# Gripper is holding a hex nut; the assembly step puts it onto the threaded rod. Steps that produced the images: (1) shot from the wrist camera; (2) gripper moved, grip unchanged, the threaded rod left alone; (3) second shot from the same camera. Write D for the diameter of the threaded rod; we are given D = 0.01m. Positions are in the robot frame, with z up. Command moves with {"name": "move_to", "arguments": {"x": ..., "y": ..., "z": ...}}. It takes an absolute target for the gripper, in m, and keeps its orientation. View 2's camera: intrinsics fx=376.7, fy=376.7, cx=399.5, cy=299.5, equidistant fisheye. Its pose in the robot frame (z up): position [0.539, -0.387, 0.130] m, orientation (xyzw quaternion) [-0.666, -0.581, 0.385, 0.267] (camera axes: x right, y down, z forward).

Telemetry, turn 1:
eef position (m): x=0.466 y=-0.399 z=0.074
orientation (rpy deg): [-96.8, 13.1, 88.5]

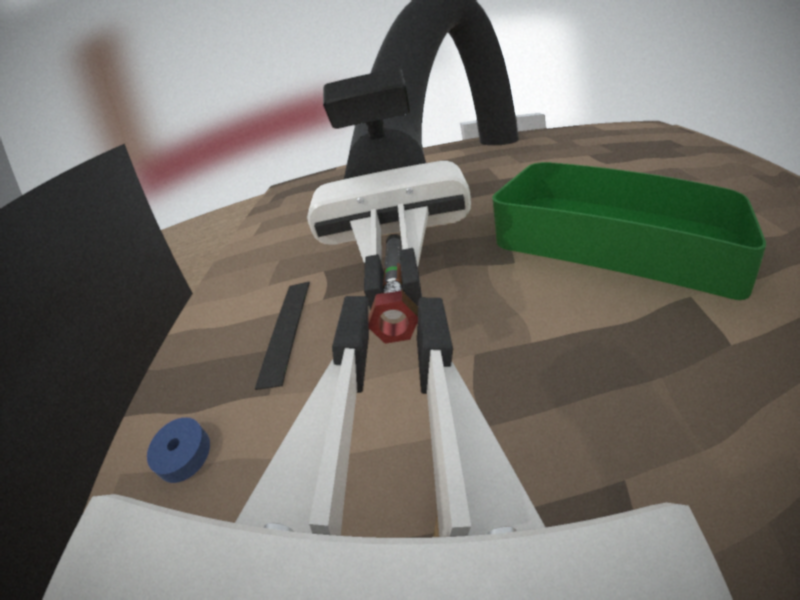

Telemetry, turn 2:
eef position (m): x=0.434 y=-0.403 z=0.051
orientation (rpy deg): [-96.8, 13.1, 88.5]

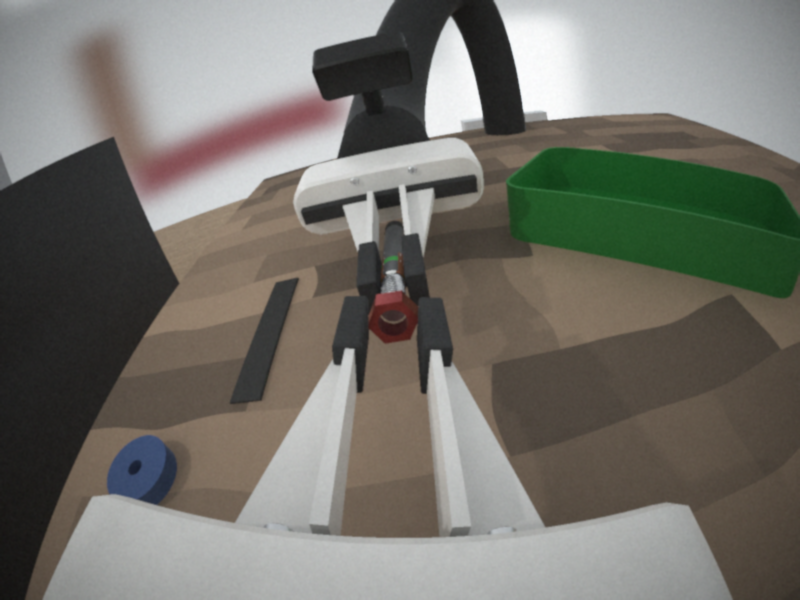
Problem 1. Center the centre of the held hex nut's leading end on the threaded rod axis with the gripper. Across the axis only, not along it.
{"name": "move_to", "arguments": {"x": 0.434, "y": -0.403, "z": 0.051}}

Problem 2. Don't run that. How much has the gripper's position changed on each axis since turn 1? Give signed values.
x=-0.032 y=-0.004 z=-0.023

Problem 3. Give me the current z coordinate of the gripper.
0.051

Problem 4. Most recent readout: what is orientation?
[-96.8, 13.1, 88.5]

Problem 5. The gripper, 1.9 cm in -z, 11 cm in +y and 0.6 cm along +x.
{"name": "move_to", "arguments": {"x": 0.440, "y": -0.293, "z": 0.032}}
